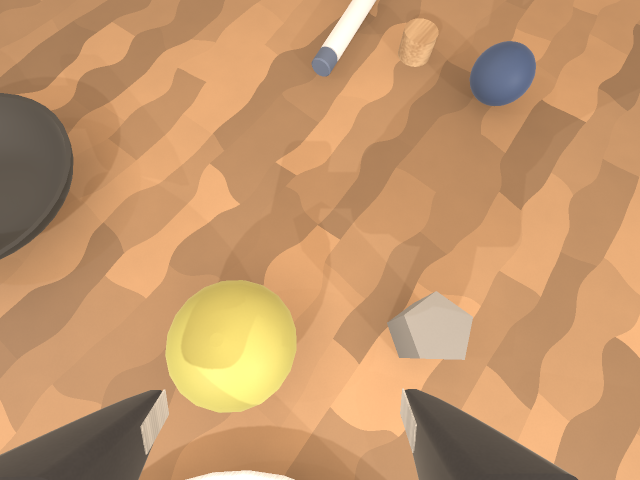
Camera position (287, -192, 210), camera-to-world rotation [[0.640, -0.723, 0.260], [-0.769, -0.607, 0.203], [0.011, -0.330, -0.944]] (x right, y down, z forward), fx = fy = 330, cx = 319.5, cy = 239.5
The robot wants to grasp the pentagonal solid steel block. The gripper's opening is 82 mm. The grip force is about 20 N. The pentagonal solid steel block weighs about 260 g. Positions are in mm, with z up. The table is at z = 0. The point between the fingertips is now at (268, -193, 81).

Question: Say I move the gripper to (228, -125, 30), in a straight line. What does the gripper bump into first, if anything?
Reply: The ball

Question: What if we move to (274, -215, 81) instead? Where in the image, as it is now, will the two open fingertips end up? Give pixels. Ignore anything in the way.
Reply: (222, 432) and (461, 431)

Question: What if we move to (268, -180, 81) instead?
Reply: (142, 376) and (371, 375)

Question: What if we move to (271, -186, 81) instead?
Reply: (159, 379) and (387, 379)

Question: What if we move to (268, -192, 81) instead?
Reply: (165, 399) and (398, 398)

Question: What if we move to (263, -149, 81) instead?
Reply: (75, 330) and (295, 330)

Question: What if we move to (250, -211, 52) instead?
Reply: (192, 462) and (392, 461)

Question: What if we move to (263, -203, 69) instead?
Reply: (187, 429) and (405, 428)

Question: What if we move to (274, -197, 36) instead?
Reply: (223, 384) and (392, 383)
